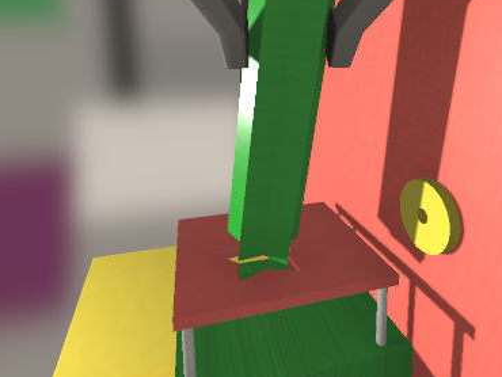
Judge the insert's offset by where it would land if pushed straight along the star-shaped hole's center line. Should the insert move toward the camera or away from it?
away
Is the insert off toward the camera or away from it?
toward
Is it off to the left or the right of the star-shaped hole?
right
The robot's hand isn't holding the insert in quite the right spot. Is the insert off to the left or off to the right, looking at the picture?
It's off to the right.
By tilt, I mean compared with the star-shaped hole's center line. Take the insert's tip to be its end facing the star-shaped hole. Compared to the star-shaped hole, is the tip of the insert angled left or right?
Left.
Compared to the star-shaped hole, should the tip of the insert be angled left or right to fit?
Right.
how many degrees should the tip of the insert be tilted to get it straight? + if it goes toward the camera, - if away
+8°
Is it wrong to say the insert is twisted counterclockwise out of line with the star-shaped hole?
Yes
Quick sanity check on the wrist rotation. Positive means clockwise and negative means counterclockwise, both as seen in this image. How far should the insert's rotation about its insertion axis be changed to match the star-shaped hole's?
-13°
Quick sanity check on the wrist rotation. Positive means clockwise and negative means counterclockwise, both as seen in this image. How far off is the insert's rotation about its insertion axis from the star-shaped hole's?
13°
